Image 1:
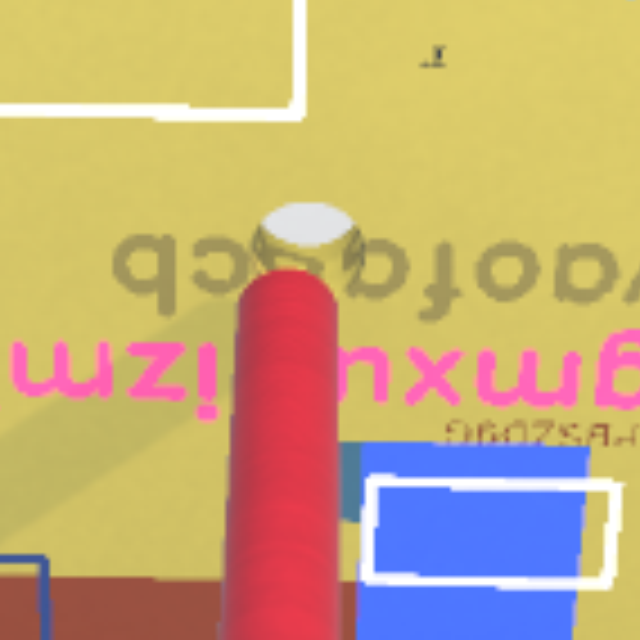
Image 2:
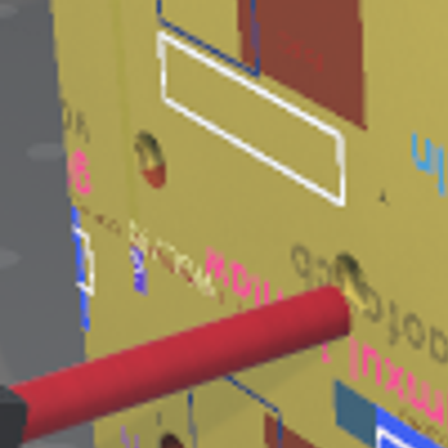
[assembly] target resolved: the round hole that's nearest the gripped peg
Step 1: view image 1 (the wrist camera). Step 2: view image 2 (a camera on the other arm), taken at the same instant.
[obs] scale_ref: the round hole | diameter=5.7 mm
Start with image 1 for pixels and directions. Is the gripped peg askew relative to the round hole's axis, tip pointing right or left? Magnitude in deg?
0.0 deg

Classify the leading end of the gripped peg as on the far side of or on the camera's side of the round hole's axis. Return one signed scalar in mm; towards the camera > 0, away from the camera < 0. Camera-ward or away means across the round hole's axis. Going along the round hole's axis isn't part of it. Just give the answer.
-2.7

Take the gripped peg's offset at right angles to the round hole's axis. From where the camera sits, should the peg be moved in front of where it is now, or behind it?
in front

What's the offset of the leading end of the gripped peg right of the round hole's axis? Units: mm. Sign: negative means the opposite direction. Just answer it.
-0.9

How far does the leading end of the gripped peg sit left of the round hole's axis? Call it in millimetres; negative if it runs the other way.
0.9
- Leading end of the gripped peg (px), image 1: x=287, y=312
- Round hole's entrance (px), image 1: x=307, y=253
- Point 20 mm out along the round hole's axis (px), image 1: x=304, y=484
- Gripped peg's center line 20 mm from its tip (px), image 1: x=281, y=550
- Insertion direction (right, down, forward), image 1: [0.01, -0.55, 0.84]
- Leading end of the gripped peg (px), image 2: x=336, y=310
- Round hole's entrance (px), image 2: x=350, y=283
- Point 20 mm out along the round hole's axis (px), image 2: x=158, y=345
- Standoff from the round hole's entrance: 1.1 mm
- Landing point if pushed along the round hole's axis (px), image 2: x=346, y=307
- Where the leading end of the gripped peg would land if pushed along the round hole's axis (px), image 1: x=287, y=301

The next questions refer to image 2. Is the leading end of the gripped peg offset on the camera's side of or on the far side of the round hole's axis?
Far side

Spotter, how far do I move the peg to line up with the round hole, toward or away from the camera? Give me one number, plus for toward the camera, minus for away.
+2.2 mm
